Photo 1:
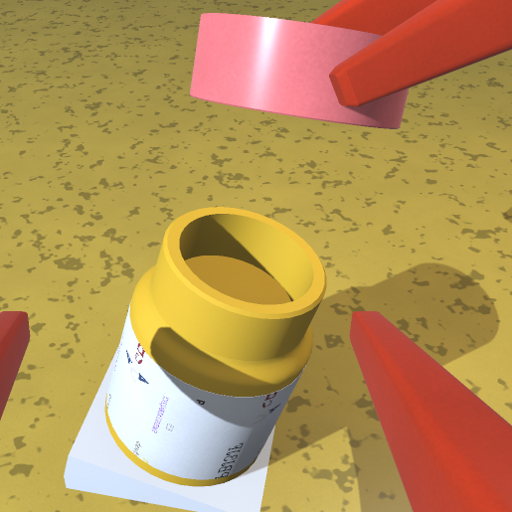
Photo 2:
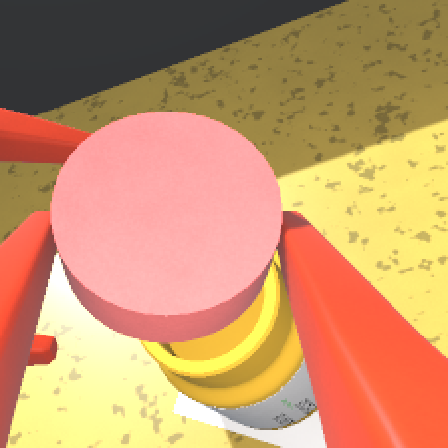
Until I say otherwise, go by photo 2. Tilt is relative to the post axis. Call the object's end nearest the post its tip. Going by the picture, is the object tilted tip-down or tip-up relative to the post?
tip-down
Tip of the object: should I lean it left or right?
Right.
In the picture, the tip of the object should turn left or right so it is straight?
right
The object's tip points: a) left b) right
a
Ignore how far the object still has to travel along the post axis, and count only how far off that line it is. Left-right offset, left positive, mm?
-6.4 mm
